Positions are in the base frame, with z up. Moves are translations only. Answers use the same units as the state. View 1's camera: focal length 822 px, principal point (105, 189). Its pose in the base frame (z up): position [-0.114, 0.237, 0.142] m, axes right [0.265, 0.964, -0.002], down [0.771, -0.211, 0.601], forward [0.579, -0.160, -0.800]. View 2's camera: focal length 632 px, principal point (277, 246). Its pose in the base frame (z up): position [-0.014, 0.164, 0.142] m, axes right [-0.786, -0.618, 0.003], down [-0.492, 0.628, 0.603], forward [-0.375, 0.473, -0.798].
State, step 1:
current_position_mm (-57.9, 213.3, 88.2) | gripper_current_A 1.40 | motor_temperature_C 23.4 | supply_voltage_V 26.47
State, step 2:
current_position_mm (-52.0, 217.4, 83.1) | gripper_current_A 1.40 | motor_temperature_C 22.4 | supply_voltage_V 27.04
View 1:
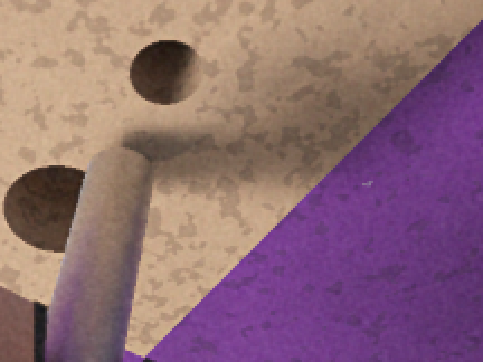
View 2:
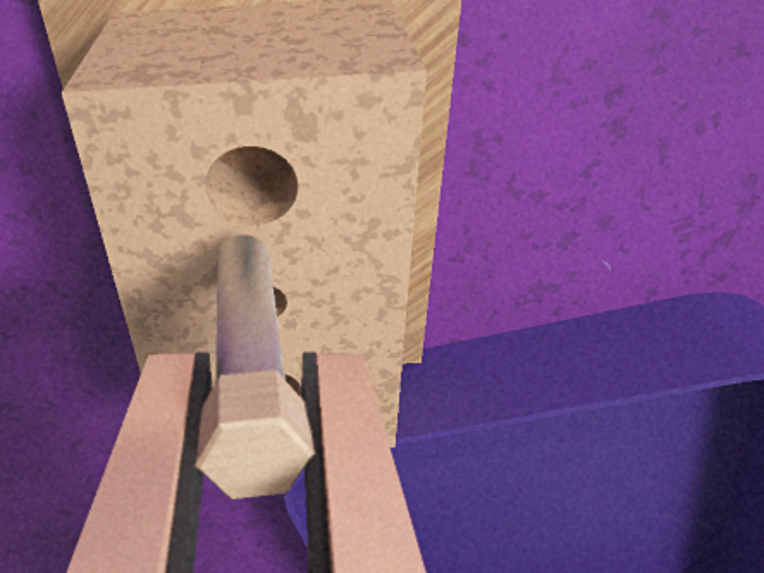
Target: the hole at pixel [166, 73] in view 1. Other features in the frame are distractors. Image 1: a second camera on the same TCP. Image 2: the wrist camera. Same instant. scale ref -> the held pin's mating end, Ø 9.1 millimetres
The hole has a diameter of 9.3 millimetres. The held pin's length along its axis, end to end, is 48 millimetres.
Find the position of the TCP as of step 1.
(-57.9, 213.3, 88.2)
